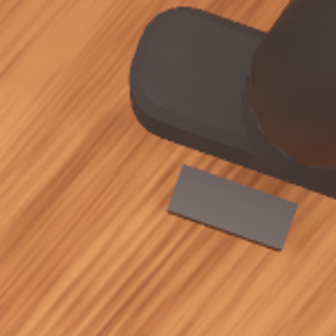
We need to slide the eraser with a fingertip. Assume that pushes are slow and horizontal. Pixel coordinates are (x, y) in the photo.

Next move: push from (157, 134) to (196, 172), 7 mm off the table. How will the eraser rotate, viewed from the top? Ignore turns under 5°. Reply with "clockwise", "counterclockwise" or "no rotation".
no rotation
